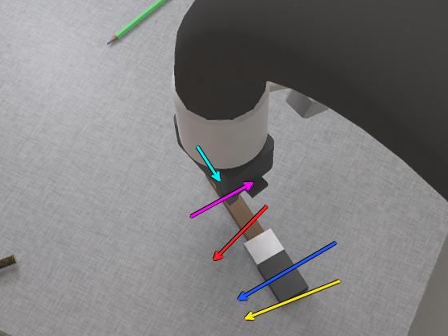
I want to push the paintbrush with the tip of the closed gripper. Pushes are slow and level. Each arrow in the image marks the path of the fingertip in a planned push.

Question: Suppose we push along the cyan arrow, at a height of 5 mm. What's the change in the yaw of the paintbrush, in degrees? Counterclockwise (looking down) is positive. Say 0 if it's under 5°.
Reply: 0
